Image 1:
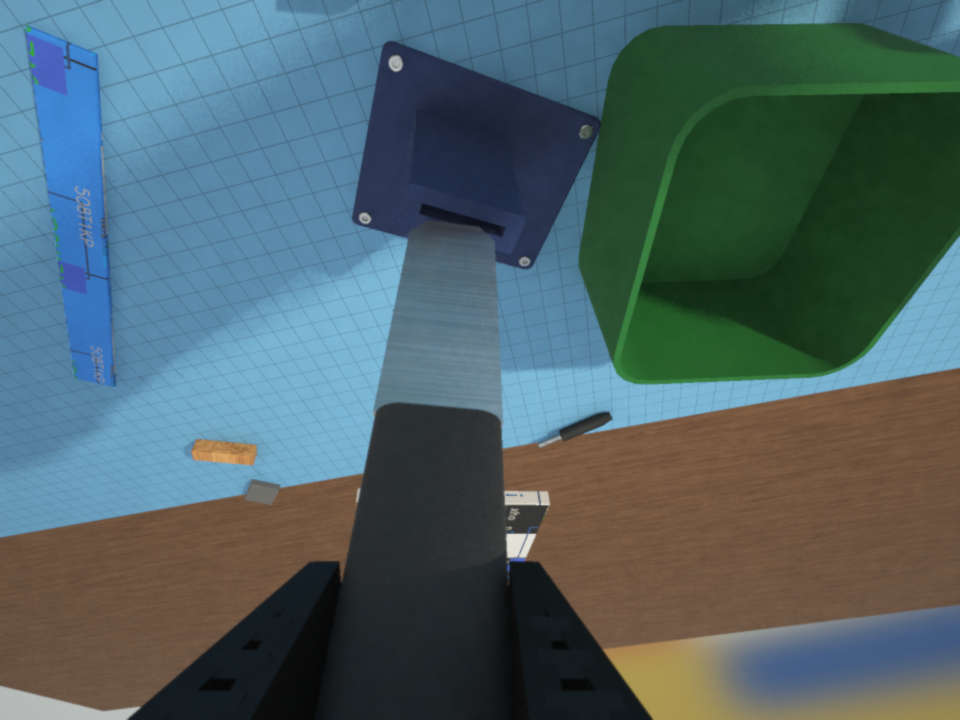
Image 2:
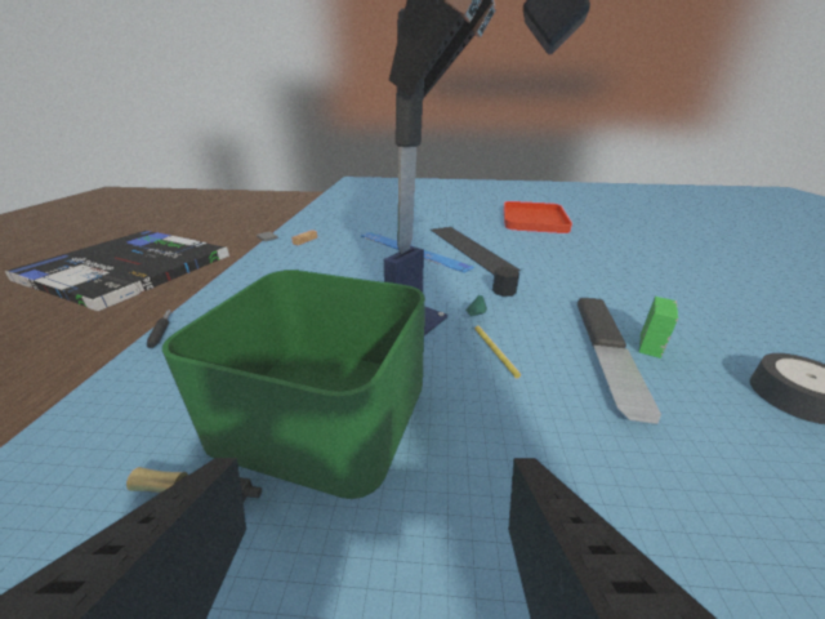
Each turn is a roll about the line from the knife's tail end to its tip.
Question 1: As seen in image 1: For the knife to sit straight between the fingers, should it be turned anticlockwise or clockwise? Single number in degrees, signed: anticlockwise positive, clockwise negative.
8

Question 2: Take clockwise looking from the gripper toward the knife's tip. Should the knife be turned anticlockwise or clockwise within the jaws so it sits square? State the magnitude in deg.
anticlockwise, 8°

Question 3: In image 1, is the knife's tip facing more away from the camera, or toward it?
away
